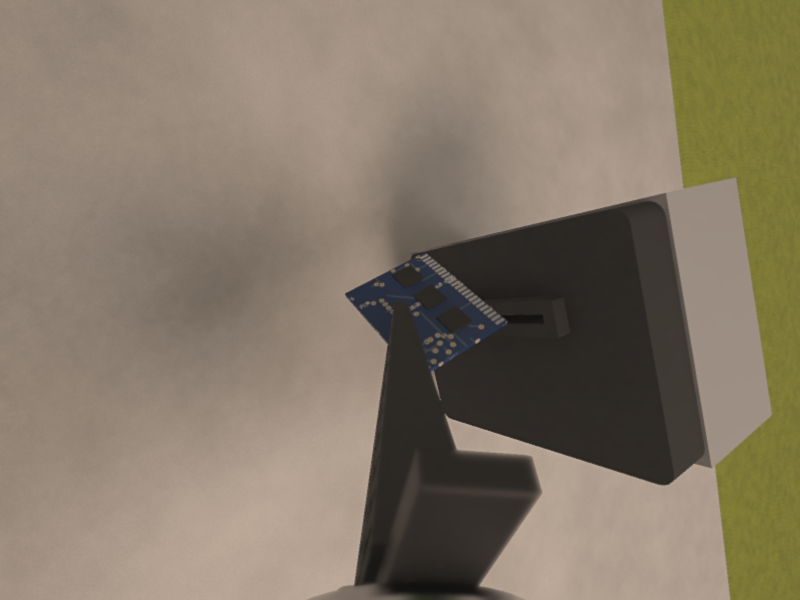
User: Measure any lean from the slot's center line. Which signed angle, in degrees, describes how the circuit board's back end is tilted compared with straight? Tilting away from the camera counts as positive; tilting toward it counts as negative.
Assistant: +10°
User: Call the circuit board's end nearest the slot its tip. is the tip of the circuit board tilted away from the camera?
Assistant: no
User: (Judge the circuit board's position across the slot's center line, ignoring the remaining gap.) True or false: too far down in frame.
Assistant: False
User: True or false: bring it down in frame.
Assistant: True
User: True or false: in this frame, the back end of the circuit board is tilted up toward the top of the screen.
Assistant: False
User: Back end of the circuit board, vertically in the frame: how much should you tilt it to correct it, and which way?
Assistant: 11°, up
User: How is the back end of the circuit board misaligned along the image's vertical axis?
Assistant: Tilted down
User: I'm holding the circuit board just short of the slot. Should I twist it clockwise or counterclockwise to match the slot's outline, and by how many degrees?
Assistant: Counterclockwise, 39 degrees.
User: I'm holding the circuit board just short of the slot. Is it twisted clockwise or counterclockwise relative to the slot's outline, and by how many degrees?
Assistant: Clockwise, 39 degrees.
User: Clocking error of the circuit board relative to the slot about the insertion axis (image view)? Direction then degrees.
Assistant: CW 39 deg
